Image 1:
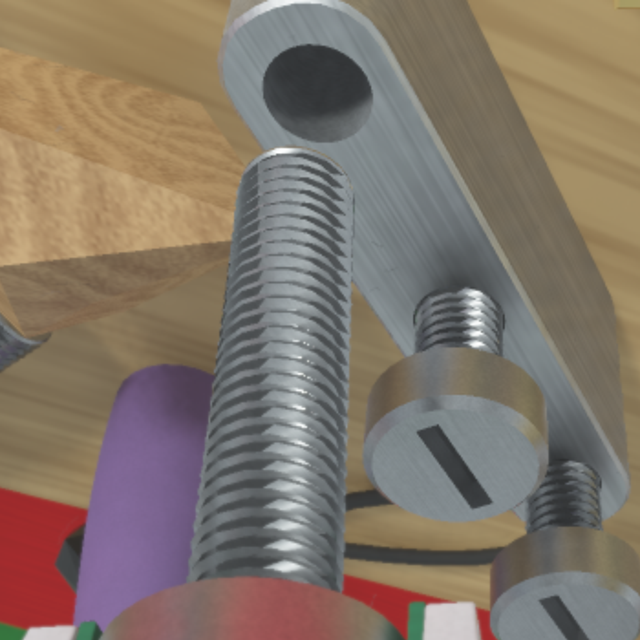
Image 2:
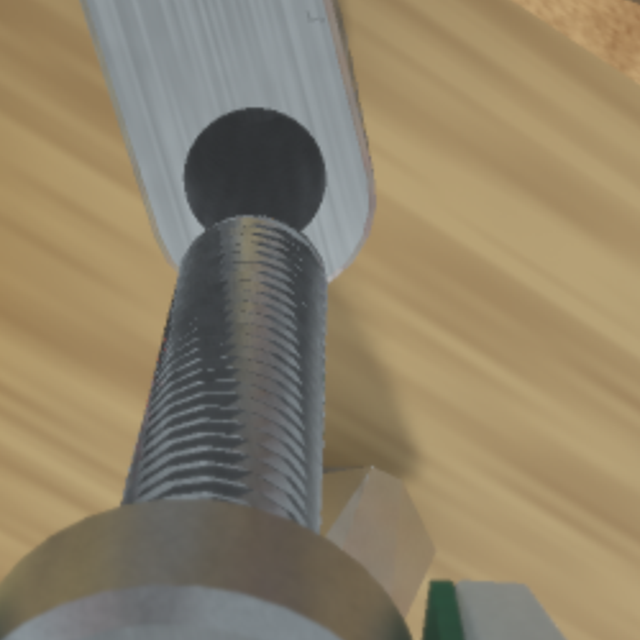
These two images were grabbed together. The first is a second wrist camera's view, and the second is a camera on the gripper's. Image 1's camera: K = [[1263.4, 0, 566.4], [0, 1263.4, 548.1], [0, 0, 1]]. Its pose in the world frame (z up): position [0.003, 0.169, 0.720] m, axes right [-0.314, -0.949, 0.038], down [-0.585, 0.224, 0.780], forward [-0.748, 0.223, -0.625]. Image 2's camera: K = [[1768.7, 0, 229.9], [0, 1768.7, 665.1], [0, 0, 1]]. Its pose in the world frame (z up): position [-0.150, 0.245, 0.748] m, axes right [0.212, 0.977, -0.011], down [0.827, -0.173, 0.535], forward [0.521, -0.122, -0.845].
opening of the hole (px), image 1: (318, 95)
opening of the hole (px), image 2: (254, 179)
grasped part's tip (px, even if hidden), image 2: (252, 286)
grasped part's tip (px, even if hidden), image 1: (297, 193)
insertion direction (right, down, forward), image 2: [0.01, -0.53, 0.84]
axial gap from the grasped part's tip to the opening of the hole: 28.2 mm
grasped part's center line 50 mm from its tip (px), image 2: (221, 507)
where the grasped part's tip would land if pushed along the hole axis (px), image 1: (315, 80)
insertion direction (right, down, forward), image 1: [-0.04, -0.78, 0.63]
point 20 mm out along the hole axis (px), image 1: (306, 173)
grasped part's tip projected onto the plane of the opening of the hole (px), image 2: (252, 201)
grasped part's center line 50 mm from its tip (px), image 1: (275, 459)
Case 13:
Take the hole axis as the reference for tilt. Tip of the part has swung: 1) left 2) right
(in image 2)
2
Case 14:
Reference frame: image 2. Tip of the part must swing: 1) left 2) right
1
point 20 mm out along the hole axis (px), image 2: (254, 236)
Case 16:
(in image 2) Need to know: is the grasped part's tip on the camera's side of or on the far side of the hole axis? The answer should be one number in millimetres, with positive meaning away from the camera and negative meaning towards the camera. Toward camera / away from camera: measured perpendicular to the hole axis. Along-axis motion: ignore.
+2.5
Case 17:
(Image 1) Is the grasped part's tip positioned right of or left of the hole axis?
left
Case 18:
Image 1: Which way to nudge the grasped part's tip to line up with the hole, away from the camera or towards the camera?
away
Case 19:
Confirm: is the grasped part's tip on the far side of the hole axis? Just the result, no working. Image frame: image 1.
no
